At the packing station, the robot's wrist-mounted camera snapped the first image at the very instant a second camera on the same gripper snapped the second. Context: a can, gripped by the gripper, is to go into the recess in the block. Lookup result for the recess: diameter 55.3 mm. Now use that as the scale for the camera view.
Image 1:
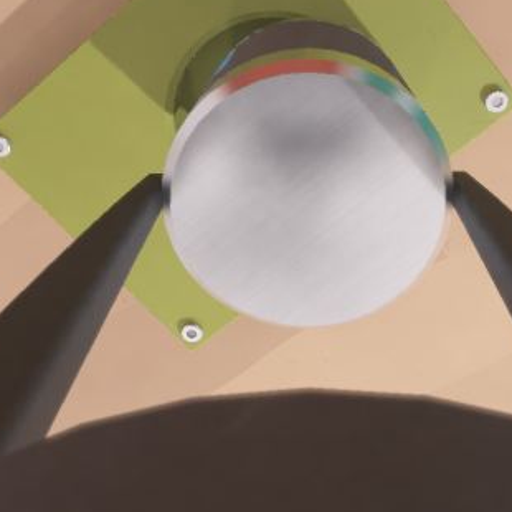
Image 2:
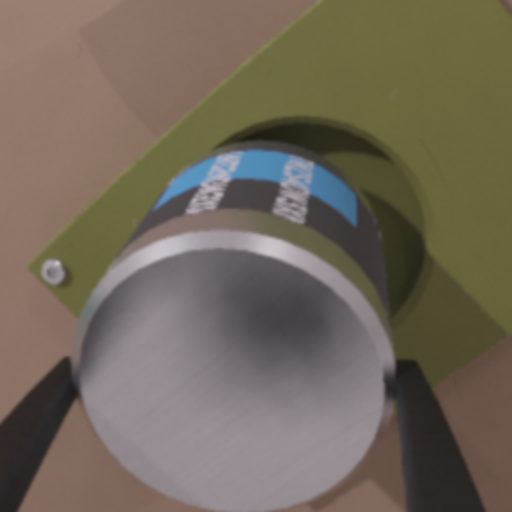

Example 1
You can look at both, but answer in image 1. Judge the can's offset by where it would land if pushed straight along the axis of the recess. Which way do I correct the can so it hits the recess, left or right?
left

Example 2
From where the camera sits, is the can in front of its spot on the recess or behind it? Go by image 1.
in front
